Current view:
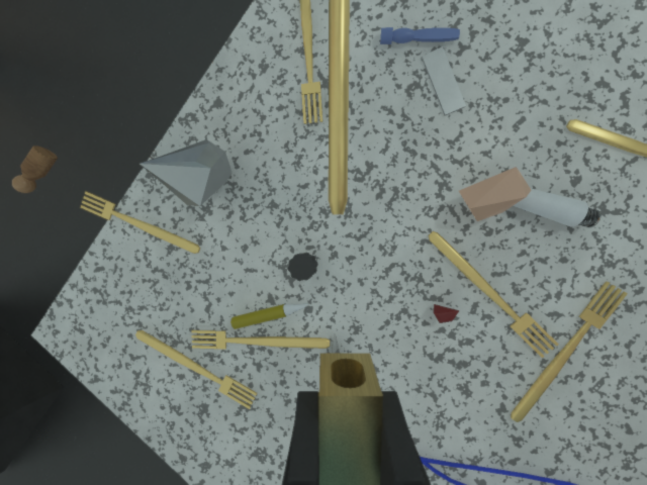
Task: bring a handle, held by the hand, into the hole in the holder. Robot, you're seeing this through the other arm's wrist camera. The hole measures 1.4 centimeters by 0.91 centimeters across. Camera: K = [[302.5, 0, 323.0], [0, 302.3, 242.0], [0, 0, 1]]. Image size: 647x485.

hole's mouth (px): [347, 372]
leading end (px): [338, 214]
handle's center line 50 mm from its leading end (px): [339, 28]
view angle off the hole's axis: 58°
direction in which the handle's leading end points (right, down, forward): [0.00, 0.99, 0.15]
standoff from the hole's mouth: 42 mm
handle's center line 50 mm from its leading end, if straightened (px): [339, 28]
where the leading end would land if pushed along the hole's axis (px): [337, 347]
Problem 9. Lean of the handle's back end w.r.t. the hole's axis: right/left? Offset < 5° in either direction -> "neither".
neither
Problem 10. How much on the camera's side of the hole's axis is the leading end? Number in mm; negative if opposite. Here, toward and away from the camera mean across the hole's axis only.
-14
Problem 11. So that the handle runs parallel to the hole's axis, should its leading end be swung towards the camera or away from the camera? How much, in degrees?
0°
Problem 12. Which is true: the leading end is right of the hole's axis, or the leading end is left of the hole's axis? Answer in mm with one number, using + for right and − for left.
-3
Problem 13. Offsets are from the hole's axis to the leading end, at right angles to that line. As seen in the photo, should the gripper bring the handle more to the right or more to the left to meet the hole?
It should bring it more to the right.
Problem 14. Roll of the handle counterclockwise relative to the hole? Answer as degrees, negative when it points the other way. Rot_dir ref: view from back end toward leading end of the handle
-5
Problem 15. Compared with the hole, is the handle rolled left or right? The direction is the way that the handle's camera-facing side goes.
left
